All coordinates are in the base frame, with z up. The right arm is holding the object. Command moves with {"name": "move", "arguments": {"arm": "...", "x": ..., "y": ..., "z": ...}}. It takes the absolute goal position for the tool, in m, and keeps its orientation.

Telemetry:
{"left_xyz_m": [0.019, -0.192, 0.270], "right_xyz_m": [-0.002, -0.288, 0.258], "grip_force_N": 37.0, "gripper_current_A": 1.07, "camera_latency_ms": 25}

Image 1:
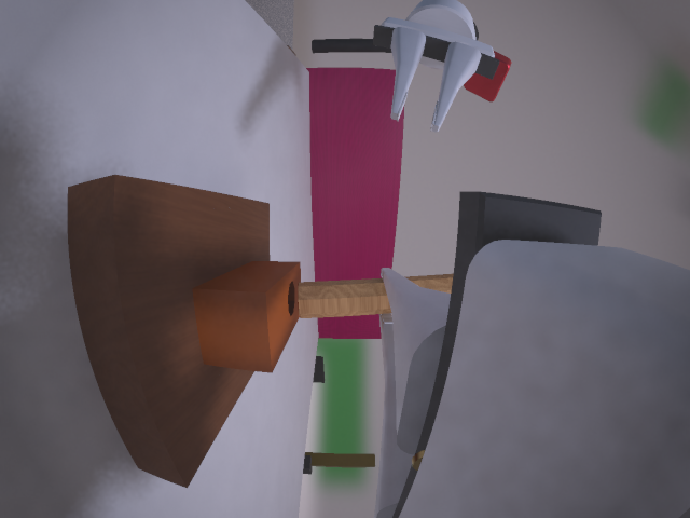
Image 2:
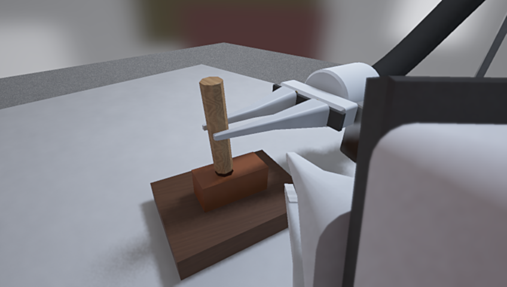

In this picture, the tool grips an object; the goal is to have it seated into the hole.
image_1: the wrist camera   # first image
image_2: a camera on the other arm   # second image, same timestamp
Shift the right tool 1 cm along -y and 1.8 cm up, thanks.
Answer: {"name": "move", "arguments": {"arm": "right", "x": -0.002, "y": -0.298, "z": 0.276}}
